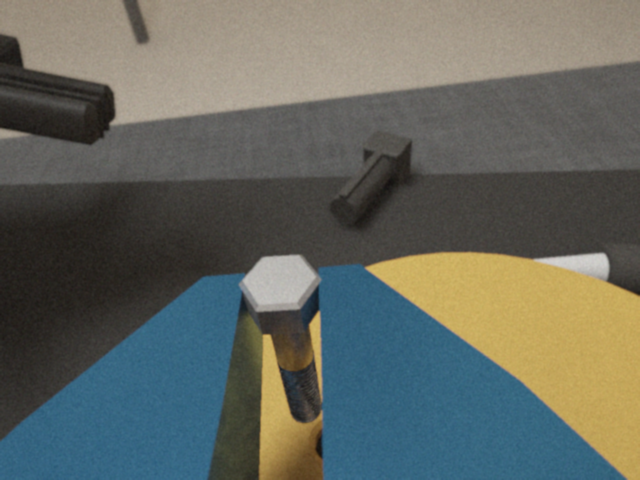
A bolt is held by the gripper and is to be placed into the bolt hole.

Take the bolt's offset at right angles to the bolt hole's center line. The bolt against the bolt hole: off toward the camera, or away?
away
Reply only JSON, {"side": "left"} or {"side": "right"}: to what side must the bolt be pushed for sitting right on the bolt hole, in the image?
{"side": "right"}
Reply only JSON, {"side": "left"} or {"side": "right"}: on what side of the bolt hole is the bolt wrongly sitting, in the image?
{"side": "left"}
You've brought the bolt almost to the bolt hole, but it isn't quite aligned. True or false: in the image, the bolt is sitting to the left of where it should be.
True
